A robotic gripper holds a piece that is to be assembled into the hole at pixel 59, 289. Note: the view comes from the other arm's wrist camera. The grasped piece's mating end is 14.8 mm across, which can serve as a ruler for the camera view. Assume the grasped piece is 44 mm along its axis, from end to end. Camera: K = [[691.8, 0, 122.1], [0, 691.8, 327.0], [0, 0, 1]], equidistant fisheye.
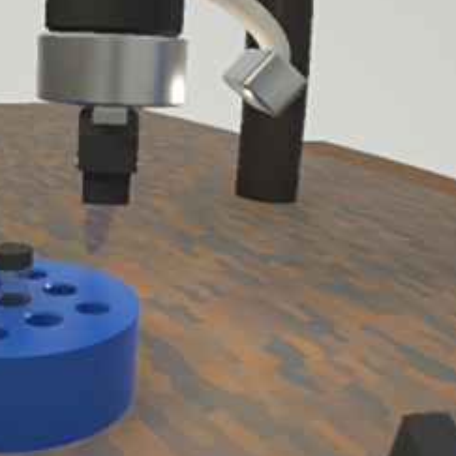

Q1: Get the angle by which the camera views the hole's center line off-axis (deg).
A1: 69 degrees

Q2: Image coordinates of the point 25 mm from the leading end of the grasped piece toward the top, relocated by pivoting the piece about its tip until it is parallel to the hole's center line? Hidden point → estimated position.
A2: (92, 206)

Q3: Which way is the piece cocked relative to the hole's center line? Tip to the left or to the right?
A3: Left

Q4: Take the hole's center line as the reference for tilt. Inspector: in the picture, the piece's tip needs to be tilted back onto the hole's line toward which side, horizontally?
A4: Right

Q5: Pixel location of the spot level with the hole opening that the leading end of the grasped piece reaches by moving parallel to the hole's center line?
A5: (90, 263)

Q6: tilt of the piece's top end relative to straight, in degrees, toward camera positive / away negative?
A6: +18°

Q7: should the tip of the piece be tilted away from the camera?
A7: no

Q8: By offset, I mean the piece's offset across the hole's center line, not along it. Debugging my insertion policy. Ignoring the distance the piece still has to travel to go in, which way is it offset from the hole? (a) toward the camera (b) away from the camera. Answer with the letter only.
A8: b

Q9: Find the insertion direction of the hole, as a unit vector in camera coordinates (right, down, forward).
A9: [-0.05, 0.92, 0.40]

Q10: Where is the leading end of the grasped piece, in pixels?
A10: (90, 252)

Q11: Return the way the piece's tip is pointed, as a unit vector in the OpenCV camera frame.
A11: [-0.23, 0.73, 0.64]

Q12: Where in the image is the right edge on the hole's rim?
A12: (76, 289)

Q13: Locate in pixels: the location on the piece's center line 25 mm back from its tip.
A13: (100, 213)
